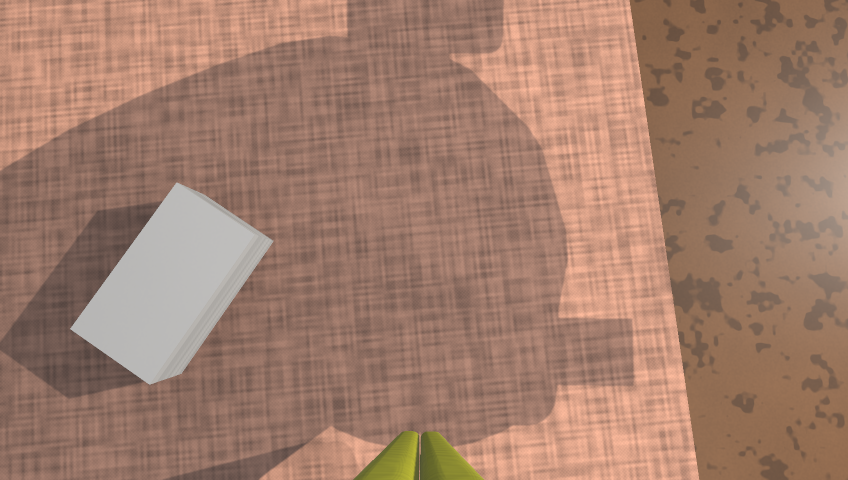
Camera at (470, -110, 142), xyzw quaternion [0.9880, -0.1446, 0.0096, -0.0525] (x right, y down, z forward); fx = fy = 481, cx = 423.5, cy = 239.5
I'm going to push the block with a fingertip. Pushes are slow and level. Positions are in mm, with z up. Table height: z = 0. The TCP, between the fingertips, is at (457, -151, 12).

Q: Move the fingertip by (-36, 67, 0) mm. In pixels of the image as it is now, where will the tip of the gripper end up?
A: (221, 250)

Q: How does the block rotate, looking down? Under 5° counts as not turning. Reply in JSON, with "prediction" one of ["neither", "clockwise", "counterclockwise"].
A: {"prediction": "counterclockwise"}
